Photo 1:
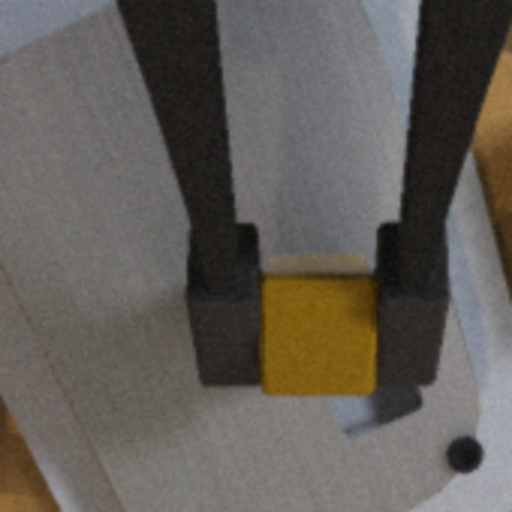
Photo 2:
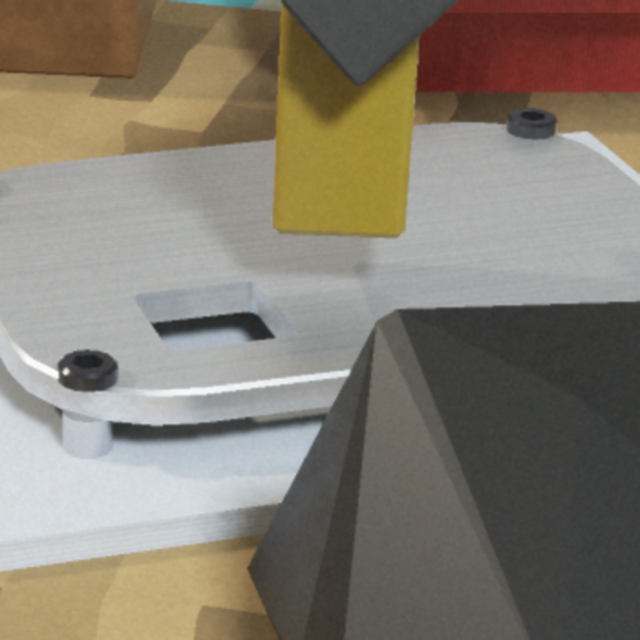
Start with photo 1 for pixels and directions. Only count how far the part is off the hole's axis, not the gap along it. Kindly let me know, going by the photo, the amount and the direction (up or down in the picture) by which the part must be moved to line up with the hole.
Down, 12 mm

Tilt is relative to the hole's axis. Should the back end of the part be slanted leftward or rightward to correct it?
It should be slanted rightward.

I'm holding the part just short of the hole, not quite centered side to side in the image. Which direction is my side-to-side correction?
Rightward.

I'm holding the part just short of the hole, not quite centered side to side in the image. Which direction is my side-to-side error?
Leftward.

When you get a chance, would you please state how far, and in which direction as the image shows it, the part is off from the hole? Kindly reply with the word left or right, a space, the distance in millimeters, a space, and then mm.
left 10 mm

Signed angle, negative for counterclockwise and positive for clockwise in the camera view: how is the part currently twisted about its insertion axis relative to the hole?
21°
